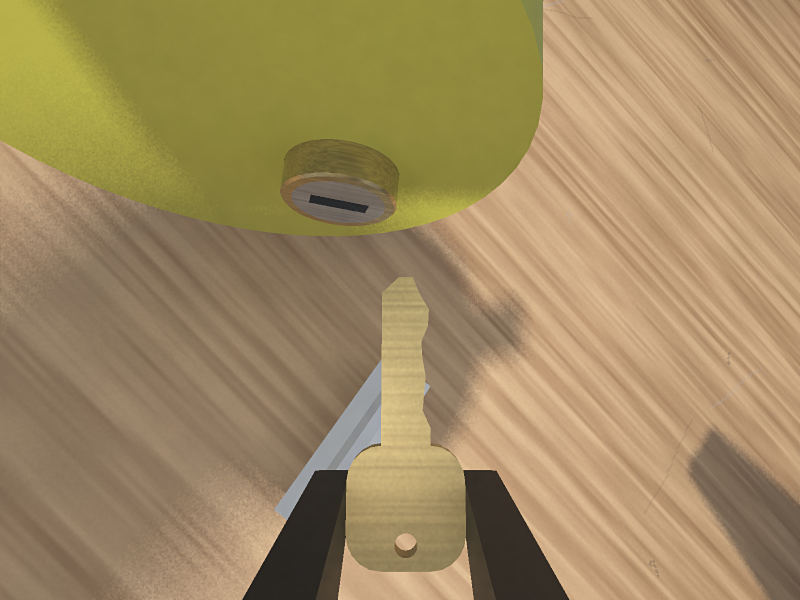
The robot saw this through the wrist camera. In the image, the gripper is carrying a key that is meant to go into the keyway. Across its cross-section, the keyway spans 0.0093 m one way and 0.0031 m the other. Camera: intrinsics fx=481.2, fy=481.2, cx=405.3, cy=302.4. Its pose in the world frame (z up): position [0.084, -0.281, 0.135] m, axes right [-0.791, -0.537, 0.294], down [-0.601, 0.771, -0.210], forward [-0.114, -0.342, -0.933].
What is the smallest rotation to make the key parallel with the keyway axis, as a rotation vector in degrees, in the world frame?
[3, 2, -5]
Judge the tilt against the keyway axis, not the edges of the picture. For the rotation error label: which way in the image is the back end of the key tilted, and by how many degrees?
Right, 4°
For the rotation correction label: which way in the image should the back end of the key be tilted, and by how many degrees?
Left, 4°
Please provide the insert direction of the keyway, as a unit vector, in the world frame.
[0.50, -0.87, 0.00]
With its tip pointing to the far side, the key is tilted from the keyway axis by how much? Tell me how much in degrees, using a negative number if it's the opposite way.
-5
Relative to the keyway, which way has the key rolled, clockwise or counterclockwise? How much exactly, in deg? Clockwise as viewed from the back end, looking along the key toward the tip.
Counterclockwise, 17°
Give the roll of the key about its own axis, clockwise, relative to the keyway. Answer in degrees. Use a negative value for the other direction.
-17
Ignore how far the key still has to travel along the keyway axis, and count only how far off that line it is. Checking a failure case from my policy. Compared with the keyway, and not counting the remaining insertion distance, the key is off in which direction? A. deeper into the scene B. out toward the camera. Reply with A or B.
A
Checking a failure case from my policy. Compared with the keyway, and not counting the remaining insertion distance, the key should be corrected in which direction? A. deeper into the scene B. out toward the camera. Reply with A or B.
B
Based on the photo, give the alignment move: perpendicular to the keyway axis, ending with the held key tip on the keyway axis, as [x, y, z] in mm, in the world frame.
[13.7, 7.9, 13.3]
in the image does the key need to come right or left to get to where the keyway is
left
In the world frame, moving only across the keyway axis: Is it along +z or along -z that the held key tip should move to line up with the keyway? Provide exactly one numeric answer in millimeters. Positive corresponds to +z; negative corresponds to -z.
13.3
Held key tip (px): (405, 278)
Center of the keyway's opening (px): (338, 204)
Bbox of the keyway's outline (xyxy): [308, 194, 369, 213]
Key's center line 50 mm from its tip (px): (405, 557)
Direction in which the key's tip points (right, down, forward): [0.00, -0.99, 0.15]
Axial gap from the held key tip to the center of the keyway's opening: 6.4 mm
